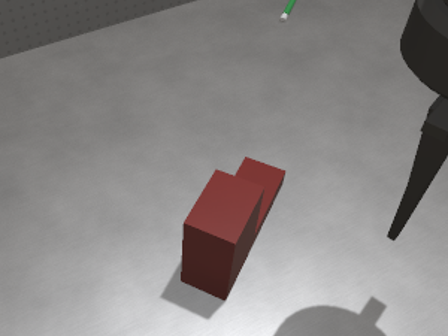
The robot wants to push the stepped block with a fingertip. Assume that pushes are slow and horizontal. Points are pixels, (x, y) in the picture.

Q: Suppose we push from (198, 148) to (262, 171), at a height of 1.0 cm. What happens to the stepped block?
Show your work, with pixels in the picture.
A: In the picture, it goes mostly right.
The center of mass is at (228, 226). Projected to the push's height, it's at (226, 241).
The push's line passes above the center of mass.
Pushing right, above the center of mass, turns it clockwise.
Answer: It slides, and turns clockwise by about 10° (seen from above).
